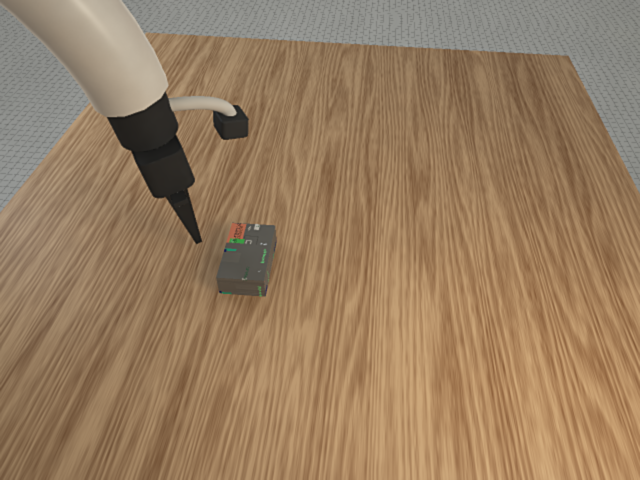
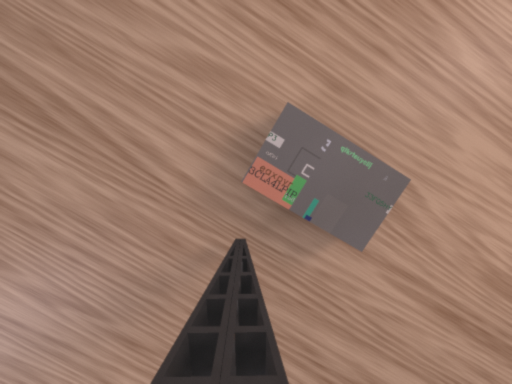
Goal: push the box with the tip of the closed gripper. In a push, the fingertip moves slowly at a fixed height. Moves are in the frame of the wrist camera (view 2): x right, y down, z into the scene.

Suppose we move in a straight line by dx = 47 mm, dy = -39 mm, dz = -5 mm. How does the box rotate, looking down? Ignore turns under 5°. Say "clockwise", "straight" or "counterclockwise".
straight
